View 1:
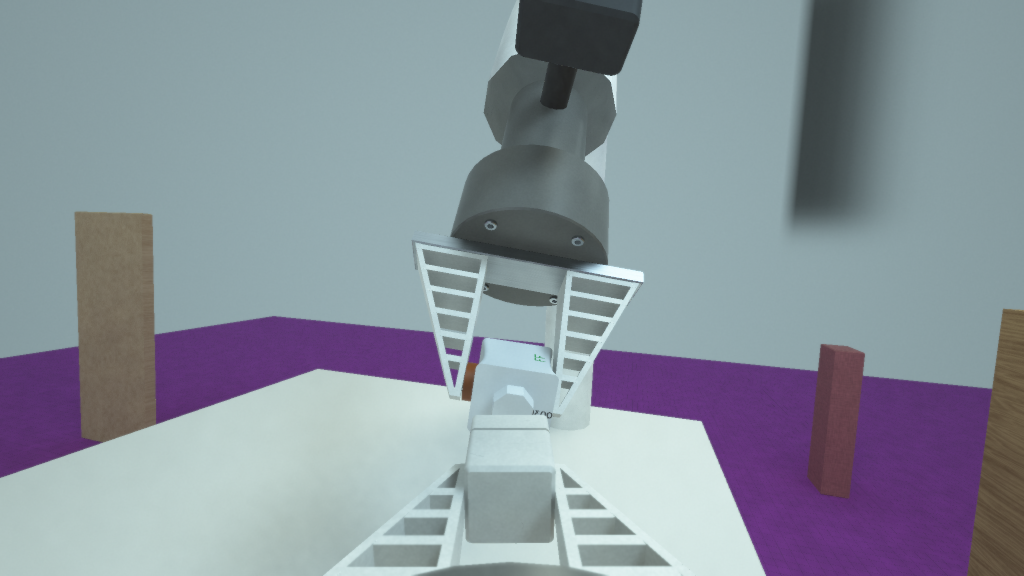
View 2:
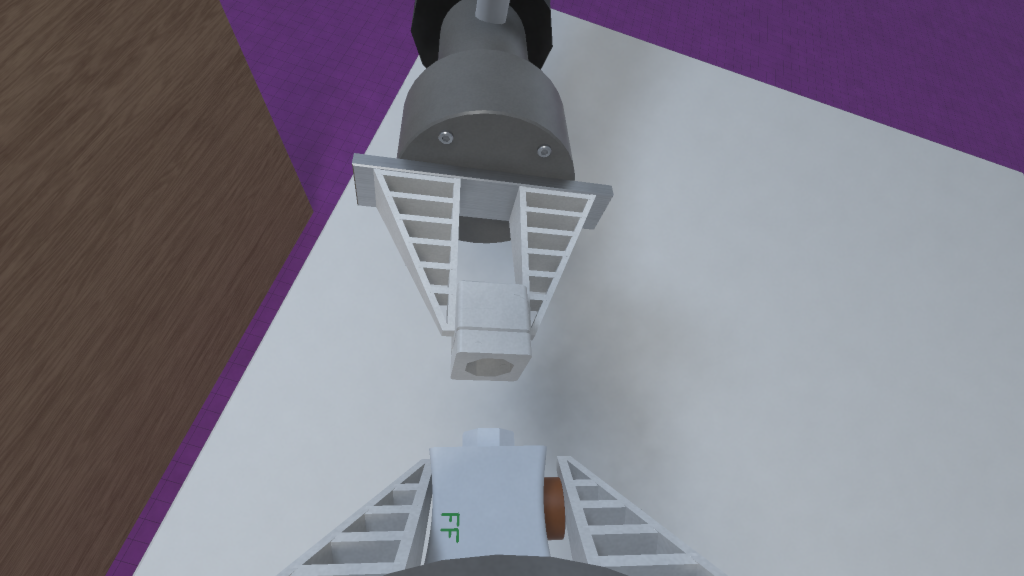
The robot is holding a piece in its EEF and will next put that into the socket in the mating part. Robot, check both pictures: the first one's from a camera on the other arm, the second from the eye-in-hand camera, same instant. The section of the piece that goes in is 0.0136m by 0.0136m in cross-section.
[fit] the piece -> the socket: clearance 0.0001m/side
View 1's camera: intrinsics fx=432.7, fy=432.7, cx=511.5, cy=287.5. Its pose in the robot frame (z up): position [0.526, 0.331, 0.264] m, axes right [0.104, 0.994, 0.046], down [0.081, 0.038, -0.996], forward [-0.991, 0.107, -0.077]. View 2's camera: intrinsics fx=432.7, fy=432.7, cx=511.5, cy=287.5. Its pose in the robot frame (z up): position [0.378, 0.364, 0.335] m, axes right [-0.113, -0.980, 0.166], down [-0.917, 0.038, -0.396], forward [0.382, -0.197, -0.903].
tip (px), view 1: [512, 412]
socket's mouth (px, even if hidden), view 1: [509, 448]
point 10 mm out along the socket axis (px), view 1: [509, 429]
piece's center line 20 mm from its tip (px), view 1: [512, 386]
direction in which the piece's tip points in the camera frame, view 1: [-0.01, 0.21, -0.98]
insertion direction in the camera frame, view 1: [0.00, 0.23, -0.97]
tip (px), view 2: [488, 433]
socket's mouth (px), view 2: [489, 367]
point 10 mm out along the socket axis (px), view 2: [490, 401]
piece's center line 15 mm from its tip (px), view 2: [488, 494]
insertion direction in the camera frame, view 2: [-0.05, -0.85, 0.53]
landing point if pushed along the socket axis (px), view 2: [487, 366]
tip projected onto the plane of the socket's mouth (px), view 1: [512, 446]

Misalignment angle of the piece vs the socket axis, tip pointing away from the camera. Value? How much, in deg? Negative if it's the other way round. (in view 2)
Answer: -1

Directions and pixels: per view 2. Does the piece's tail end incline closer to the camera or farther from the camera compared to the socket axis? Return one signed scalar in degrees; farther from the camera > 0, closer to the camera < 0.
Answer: 1

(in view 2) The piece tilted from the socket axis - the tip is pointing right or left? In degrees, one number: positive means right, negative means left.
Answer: 1

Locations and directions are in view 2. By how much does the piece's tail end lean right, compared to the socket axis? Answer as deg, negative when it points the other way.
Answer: -1

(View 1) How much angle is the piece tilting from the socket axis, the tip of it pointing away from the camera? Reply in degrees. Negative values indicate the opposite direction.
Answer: -1

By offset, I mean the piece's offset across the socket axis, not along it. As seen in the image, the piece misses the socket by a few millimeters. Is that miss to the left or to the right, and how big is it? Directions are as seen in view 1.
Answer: To the right, 1 mm

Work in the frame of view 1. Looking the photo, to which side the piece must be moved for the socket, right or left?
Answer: Left
